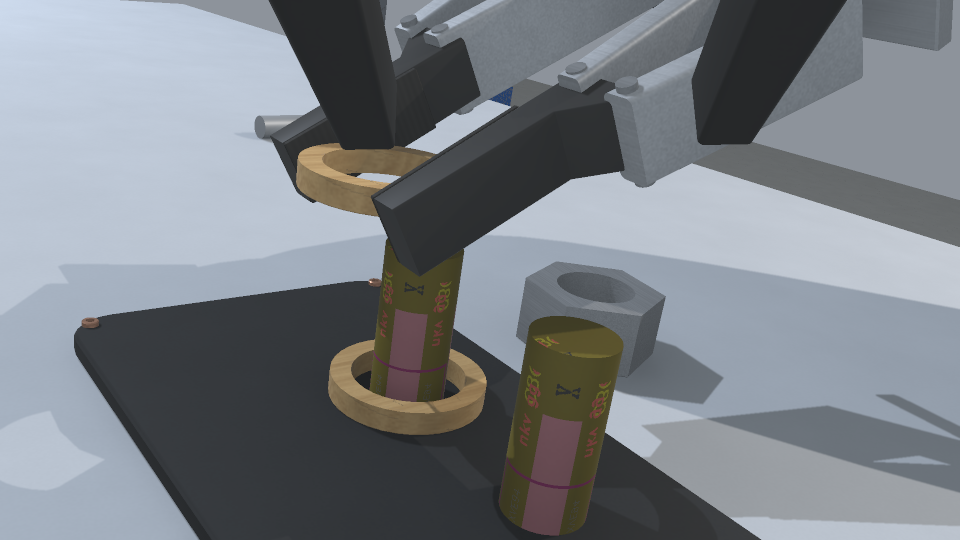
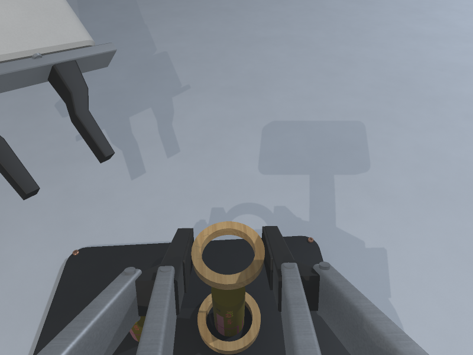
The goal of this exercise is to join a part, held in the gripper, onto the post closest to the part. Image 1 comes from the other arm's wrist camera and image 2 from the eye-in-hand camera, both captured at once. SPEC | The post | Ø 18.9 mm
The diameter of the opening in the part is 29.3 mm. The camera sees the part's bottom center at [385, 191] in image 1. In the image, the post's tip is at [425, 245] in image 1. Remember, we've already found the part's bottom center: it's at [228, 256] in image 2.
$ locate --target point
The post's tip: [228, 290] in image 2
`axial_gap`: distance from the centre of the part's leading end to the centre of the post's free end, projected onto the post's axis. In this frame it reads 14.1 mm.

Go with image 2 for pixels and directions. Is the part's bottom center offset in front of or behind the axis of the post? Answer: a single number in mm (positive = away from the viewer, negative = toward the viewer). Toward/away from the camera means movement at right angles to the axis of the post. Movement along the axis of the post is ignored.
12.4

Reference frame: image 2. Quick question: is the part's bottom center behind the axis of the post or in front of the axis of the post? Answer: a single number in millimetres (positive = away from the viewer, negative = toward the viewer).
12.4
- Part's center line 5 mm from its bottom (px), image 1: [387, 169]
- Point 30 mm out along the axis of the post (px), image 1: [440, 122]
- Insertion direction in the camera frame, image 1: [-0.14, 0.93, 0.35]
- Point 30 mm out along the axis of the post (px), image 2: [227, 260]
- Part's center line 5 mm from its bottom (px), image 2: [228, 251]
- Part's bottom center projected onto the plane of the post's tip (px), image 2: [228, 270]
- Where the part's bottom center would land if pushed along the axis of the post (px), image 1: [379, 249]

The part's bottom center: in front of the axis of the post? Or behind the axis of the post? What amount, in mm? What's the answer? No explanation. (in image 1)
6.5 mm in front

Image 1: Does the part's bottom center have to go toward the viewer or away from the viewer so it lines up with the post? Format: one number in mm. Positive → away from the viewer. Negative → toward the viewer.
6.5
